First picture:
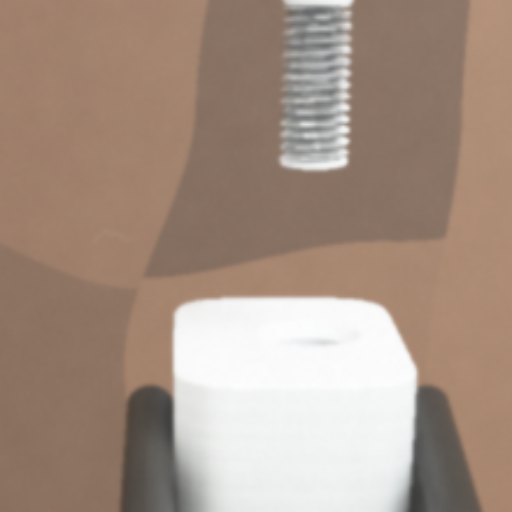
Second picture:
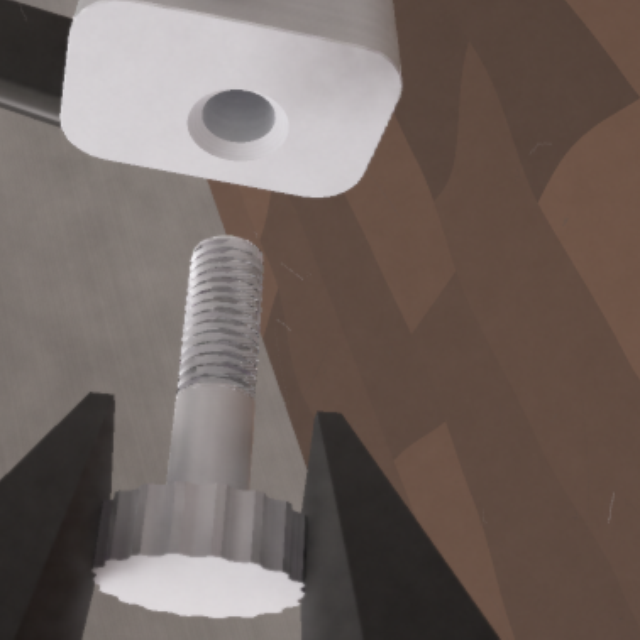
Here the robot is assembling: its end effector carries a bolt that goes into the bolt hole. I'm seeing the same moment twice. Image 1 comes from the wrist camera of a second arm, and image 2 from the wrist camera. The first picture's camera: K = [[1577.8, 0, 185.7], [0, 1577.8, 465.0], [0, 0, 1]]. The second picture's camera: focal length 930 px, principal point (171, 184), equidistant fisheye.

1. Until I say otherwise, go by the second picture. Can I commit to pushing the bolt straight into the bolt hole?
Yes. It's lined up and straight, so push it straight in.

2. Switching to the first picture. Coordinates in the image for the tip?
(313, 163)

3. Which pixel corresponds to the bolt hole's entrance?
(308, 333)

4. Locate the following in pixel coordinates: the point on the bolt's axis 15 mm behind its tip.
(317, 29)

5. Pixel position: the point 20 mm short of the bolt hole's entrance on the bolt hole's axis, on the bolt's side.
(313, 165)

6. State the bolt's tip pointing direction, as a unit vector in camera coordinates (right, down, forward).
[0.00, 0.94, 0.33]

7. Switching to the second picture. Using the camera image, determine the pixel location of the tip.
(227, 256)

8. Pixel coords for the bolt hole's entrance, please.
(238, 126)

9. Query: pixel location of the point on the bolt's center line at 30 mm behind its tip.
(205, 514)

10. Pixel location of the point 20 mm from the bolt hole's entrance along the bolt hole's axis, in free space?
(228, 254)

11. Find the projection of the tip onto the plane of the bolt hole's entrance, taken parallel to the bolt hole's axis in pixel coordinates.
(238, 126)

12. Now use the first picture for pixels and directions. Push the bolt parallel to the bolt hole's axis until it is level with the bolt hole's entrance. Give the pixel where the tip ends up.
(308, 333)
